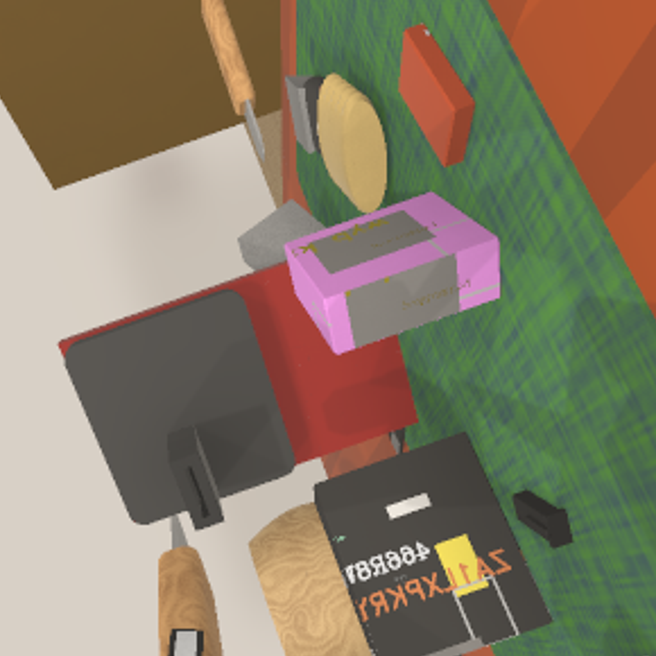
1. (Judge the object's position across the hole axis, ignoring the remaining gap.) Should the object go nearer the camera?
Yes
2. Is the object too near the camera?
No
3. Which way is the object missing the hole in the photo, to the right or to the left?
It's missing it to the left.
